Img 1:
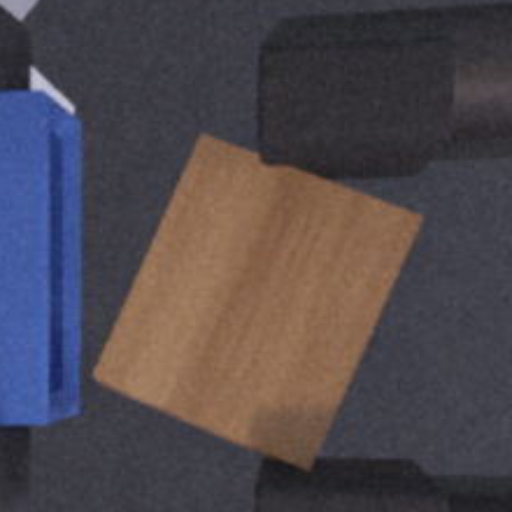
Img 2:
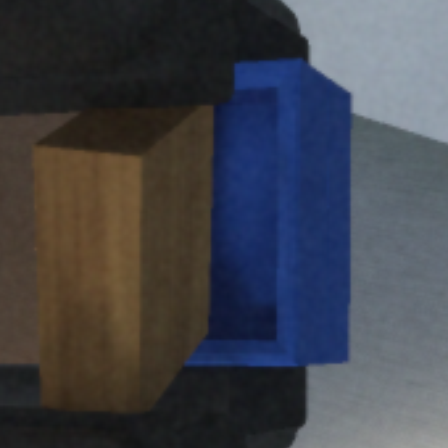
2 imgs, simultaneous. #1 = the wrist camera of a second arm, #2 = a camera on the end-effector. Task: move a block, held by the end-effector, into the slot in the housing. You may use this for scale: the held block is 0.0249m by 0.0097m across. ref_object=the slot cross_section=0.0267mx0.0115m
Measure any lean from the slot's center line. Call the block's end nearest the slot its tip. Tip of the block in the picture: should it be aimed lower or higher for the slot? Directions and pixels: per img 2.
lower
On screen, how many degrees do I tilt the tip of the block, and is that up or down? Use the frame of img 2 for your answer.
22.0°, down
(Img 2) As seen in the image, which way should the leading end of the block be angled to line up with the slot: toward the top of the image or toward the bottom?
bottom
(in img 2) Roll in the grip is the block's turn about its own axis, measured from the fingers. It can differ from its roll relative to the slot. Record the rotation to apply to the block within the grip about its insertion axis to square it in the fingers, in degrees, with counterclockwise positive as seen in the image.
+8.2°
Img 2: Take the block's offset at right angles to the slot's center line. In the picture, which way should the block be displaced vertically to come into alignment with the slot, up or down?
Up
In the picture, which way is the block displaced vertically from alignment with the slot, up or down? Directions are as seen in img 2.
Down
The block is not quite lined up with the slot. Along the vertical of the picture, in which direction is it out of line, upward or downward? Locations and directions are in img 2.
Downward
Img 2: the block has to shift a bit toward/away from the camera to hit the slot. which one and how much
toward, 2.8 mm
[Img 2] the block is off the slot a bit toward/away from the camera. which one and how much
away, 2.8 mm
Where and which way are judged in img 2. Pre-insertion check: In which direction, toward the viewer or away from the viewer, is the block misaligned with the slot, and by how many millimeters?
Away from the viewer, 2.8 mm
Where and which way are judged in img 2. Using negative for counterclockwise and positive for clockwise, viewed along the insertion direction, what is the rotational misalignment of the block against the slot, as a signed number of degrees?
+8.4°
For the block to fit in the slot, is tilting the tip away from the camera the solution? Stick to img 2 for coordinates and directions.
No
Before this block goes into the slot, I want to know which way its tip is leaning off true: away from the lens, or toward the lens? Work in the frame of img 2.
Away from the lens
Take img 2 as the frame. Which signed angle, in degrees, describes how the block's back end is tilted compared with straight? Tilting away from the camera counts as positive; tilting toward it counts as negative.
-6.8°
